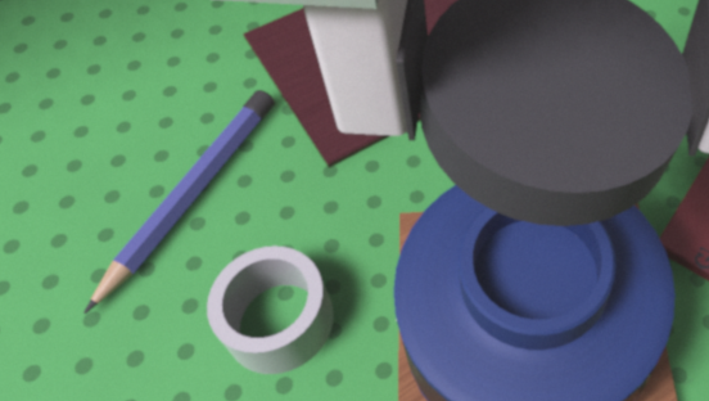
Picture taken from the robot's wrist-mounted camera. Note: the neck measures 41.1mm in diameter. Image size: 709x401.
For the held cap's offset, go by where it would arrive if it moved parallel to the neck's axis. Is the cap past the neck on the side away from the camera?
No
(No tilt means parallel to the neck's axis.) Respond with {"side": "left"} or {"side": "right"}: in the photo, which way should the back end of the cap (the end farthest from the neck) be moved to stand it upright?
{"side": "left"}
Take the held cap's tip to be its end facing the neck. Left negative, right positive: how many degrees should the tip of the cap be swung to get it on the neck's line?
6°
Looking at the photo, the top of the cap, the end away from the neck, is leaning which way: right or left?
right
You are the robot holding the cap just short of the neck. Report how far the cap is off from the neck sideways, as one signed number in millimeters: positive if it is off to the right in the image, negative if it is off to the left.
-0.7 mm
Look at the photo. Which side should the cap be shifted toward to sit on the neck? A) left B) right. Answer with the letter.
B
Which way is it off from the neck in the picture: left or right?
Left
